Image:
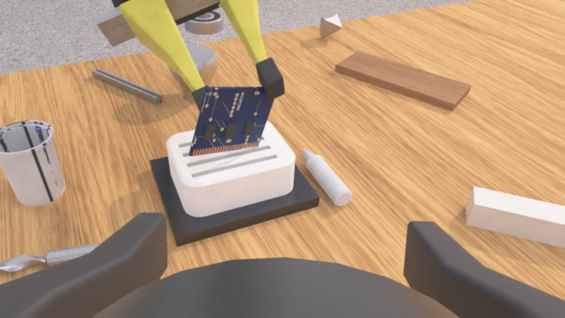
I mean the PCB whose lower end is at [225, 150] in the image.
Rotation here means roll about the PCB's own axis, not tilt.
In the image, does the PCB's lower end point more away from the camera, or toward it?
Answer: away
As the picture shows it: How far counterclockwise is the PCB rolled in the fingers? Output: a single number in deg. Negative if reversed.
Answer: 23.2
